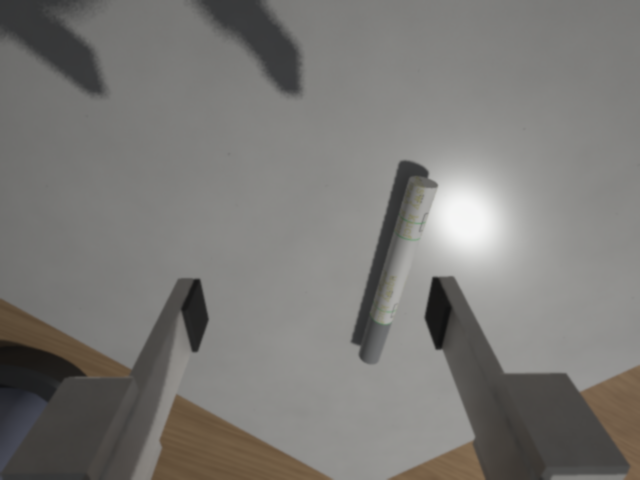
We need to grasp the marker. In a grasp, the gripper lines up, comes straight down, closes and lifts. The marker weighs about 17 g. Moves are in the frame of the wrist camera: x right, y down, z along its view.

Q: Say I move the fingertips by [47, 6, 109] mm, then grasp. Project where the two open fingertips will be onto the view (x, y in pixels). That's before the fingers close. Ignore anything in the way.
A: [329, 281] and [451, 280]

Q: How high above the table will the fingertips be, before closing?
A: 7 mm

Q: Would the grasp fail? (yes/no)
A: no

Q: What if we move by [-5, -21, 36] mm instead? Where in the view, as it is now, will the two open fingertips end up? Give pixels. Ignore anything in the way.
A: [219, 239] and [394, 238]

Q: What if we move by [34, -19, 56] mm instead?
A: [306, 243] and [462, 242]

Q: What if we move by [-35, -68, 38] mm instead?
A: [155, 136] and [328, 135]

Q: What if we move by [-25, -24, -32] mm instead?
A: [75, 230] and [370, 228]

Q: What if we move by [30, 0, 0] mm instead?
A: [289, 299] and [511, 297]

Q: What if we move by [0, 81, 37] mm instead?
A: [230, 465] and [404, 463]

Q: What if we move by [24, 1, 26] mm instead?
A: [281, 292] and [467, 290]
